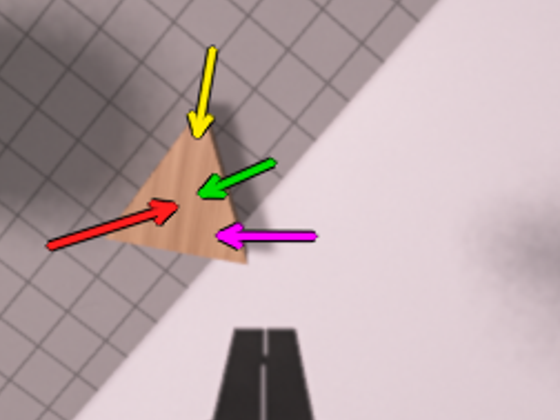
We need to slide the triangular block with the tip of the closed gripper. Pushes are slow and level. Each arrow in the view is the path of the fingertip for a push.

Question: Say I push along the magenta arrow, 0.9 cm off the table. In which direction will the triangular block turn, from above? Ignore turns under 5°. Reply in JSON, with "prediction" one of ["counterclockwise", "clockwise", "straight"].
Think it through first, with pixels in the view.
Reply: The push goes from [313, 236] to [221, 235].
In the view, it goes mostly left.
The center of mass is at [186, 199].
The push's line passes below the center of mass.
Pushing left, below the center of mass, turns it clockwise.
Answer: {"prediction": "clockwise"}
